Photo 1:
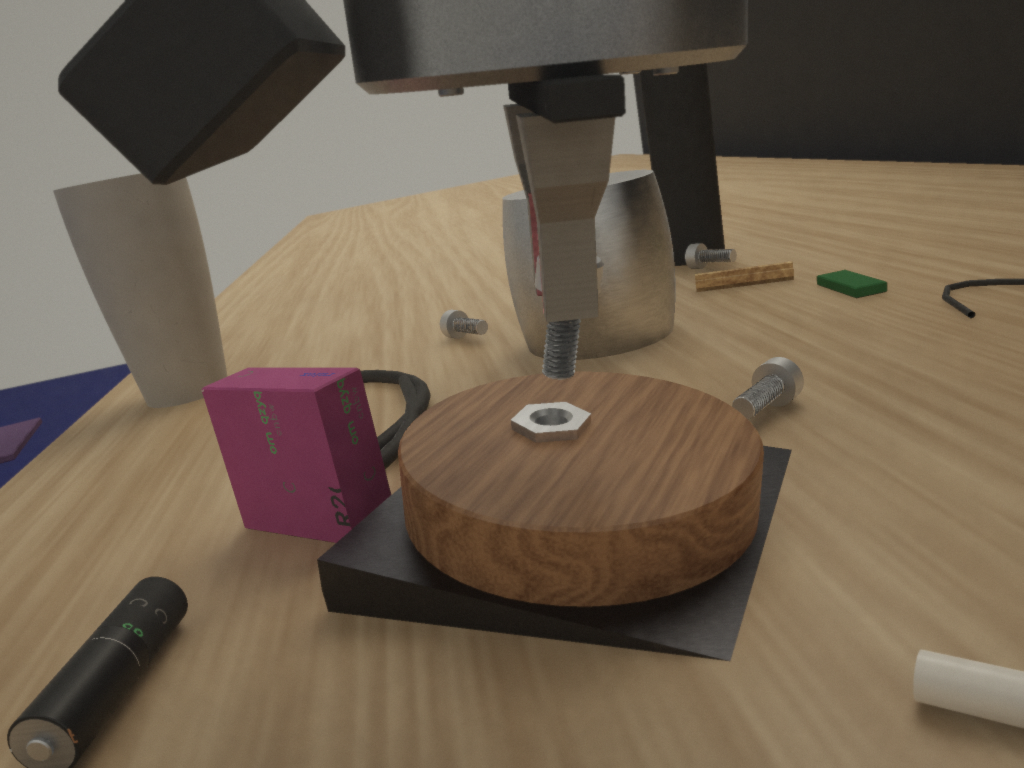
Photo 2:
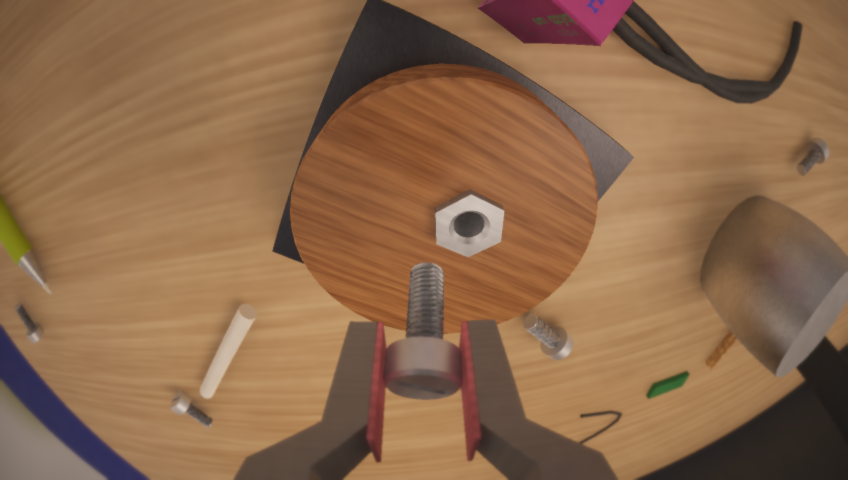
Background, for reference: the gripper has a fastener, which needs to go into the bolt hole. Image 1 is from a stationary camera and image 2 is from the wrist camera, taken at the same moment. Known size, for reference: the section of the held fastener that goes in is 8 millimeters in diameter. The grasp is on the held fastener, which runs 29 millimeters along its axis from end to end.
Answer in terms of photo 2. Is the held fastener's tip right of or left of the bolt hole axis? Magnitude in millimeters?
Left, 11.8 mm
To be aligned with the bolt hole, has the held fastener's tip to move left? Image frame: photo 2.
No
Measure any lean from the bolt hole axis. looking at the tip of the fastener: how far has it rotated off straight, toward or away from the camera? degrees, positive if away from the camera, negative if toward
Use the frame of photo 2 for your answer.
-6.4°
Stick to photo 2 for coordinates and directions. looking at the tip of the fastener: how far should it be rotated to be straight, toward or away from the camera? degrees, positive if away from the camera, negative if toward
+6.4°
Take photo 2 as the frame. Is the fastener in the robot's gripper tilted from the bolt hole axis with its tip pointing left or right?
Right
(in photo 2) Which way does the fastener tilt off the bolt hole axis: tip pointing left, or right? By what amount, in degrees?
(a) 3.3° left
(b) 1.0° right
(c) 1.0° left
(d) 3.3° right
d
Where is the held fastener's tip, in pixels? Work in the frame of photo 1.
x=558, y=373
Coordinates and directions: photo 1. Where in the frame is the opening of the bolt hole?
x=551, y=416
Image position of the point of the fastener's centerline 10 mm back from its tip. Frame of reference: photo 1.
x=562, y=334
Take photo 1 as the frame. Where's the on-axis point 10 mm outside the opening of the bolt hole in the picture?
x=550, y=381
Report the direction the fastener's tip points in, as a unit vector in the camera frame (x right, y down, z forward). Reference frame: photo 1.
[-0.08, 0.91, 0.40]
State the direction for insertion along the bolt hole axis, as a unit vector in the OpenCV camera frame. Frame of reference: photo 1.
[0.04, 0.93, 0.37]
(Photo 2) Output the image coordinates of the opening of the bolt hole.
x=469, y=227
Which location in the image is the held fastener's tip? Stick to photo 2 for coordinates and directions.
x=427, y=272
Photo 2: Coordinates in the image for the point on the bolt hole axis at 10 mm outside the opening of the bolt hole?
x=474, y=251
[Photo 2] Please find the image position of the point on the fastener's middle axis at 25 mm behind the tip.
x=423, y=370
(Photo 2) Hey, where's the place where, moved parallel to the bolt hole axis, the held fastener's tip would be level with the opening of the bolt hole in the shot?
x=426, y=230
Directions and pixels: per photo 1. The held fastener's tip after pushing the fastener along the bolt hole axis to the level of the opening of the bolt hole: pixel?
x=559, y=435
